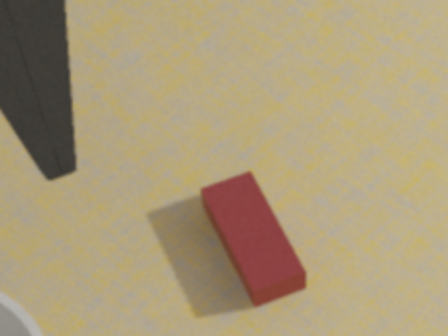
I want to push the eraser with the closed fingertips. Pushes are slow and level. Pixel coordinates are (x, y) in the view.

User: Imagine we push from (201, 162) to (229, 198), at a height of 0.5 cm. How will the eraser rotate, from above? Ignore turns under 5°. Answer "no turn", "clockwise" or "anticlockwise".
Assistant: no turn
